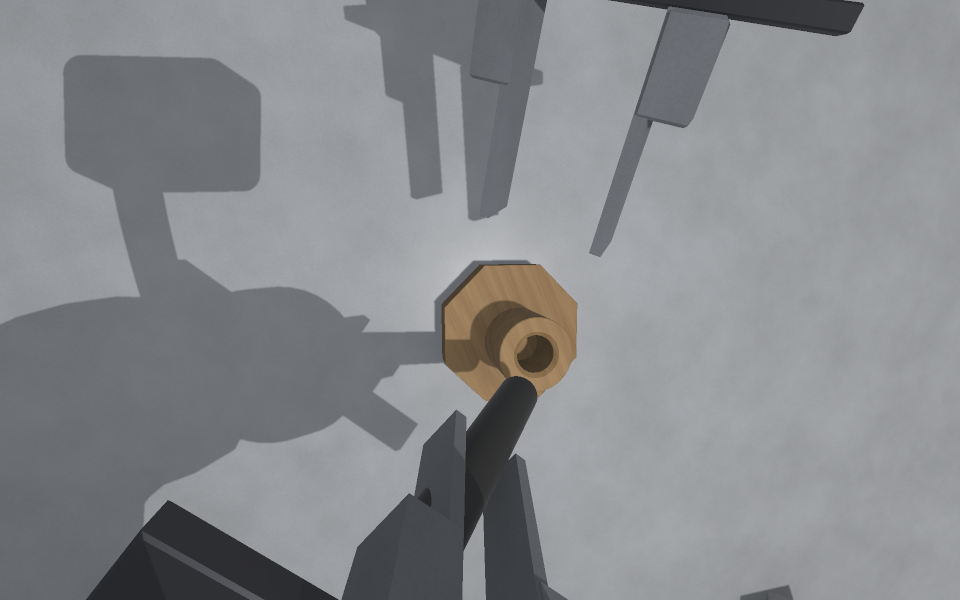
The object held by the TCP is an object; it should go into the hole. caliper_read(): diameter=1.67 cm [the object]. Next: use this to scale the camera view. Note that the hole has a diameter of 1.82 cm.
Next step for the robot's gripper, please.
Tilt the object's tail end 30 degrees right and 4 degrees up in the image, pivoting on its tip. Move the object 13 mm right and 12 mm up in the image. Then guide it straight in.

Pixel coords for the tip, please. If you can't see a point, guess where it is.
[519, 392]

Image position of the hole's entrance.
[536, 355]

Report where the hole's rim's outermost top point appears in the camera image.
[537, 336]

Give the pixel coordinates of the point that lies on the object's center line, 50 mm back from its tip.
[483, 451]

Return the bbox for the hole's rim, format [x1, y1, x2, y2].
[518, 336, 555, 373]

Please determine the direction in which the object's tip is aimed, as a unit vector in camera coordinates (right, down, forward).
[0.32, -0.19, 0.93]

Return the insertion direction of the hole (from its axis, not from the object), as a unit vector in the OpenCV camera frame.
[-0.19, -0.11, 0.97]

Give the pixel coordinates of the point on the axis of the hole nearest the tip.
[549, 364]

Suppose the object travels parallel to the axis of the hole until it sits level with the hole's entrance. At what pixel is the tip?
[509, 381]
